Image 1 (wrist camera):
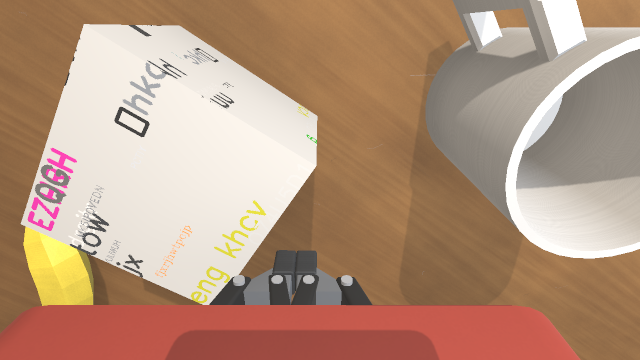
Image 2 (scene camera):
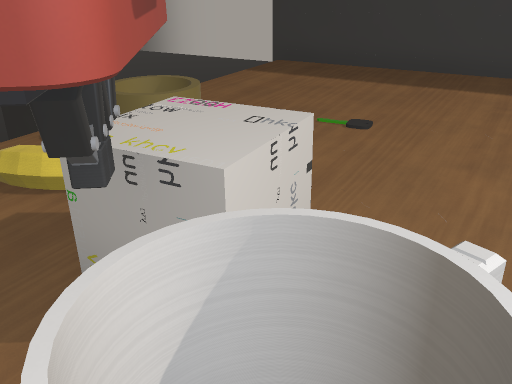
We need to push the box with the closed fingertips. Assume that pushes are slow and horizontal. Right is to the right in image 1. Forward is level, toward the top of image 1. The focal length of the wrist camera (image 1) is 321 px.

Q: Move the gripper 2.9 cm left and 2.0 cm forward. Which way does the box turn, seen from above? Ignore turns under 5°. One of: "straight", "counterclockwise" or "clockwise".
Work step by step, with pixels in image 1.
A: The push goes from (296, 261) to (229, 225).
In image 1, it goes mostly left.
The center of mass is at (195, 160). Projected to the push's height, it's at (167, 190).
The push's line passes through the center of mass.
Pushing left, through the center of mass, slides it with almost no turn.
Answer: straight

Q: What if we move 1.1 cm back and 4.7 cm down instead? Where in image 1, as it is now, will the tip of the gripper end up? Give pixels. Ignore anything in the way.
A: (302, 224)
